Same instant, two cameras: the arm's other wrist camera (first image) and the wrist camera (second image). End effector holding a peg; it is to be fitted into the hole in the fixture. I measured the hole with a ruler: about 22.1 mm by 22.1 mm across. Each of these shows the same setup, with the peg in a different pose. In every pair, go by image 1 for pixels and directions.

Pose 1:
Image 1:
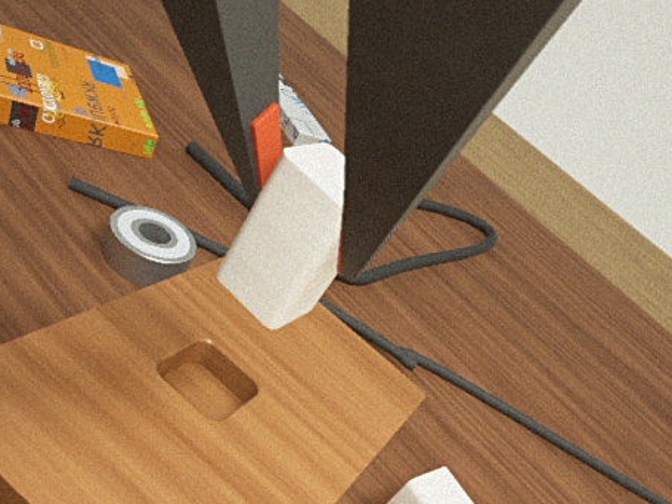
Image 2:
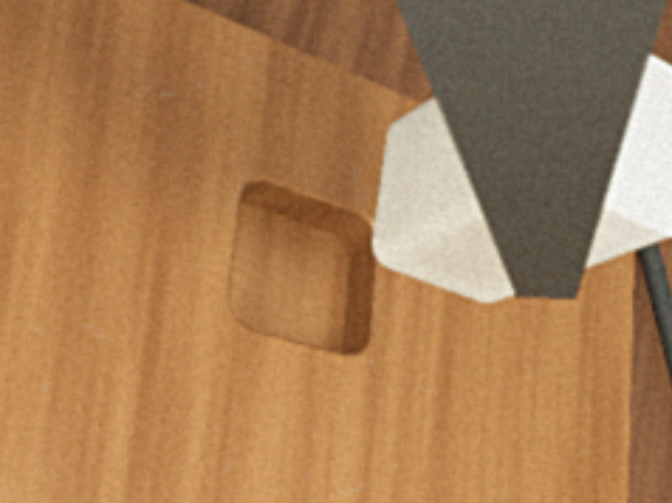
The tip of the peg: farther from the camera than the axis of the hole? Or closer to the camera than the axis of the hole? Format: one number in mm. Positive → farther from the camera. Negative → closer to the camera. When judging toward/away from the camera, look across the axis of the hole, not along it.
3.6
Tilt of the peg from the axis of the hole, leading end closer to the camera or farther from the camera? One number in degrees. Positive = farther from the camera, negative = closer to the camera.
0.8
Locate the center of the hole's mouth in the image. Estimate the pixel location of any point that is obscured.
(210, 377)
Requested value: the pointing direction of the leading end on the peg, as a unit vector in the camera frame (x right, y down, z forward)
[-0.49, 0.61, 0.62]
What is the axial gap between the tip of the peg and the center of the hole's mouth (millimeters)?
29.2

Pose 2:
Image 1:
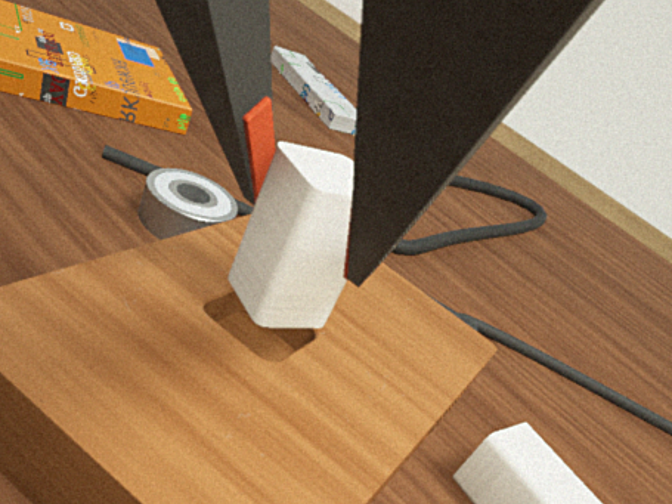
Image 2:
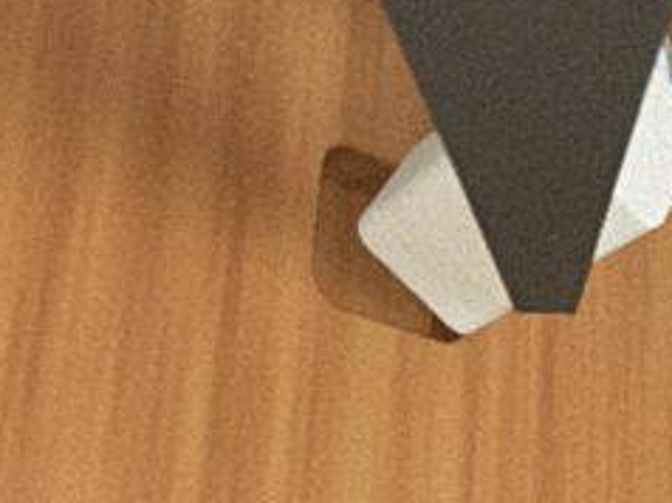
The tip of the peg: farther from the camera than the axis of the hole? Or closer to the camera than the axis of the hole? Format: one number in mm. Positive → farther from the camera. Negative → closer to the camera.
4.1
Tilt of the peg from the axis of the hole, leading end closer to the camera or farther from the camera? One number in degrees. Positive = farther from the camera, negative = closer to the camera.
-1.5
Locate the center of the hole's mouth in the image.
(262, 319)
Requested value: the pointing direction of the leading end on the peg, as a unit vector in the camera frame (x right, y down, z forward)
[-0.38, 0.71, 0.59]
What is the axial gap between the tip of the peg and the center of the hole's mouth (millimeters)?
3.8
